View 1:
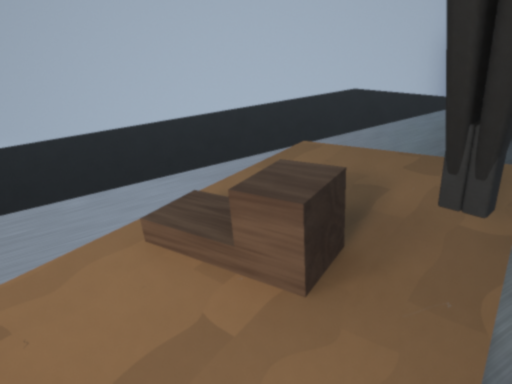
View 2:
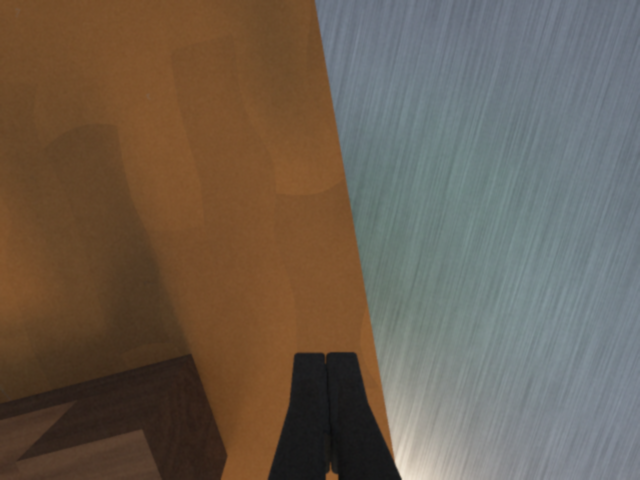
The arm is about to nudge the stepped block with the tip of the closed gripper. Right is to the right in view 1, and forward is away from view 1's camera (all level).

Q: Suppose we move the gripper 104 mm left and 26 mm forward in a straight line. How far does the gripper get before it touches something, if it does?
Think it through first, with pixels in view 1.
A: Path of the gripper's tip: (465, 208) to (234, 199)
Height above the table: 36 mm to 36 mm
After 47 mm, a finger hits the stepped block at (330, 179).
Answer: About 47 mm
